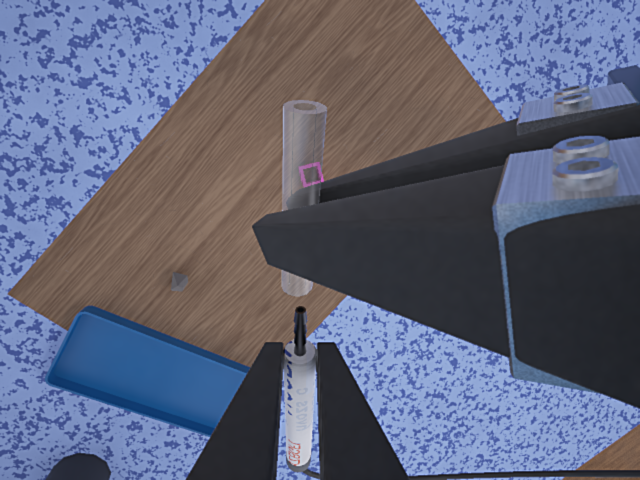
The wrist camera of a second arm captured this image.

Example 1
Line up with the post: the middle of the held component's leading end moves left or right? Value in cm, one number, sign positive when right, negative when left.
0.1

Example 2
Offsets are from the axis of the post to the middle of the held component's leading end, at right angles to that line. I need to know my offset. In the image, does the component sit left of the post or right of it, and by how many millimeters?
Left of it, 1 mm

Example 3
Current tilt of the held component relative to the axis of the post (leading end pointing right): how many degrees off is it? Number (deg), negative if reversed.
-2

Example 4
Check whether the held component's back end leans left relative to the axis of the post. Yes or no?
no

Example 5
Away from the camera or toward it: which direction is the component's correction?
Away from the camera.

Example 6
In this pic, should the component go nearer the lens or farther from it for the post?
Farther

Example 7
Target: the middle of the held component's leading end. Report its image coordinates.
(296, 285)

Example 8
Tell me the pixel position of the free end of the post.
(300, 309)

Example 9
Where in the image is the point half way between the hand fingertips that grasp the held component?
(281, 224)

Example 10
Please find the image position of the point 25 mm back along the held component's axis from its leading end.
(300, 214)

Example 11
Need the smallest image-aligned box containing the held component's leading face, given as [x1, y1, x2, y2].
[281, 275, 312, 297]

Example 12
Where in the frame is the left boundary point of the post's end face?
(295, 309)

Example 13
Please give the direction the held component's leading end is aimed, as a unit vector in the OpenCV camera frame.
[-0.07, 0.79, 0.61]

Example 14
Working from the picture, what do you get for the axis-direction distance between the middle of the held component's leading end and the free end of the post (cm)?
1.2 cm

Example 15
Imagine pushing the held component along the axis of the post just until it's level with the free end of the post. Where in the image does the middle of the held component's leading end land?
(296, 313)

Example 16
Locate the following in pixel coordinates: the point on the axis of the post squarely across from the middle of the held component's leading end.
(301, 282)
